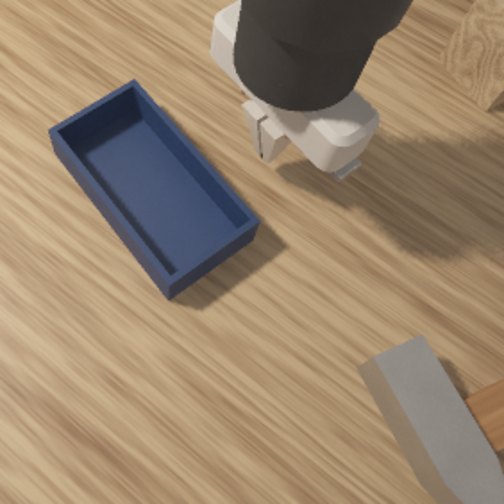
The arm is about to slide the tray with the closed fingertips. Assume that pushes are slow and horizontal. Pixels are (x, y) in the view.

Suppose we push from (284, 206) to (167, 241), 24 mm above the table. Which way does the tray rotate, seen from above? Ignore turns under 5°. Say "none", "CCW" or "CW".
CW

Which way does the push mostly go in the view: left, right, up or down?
left
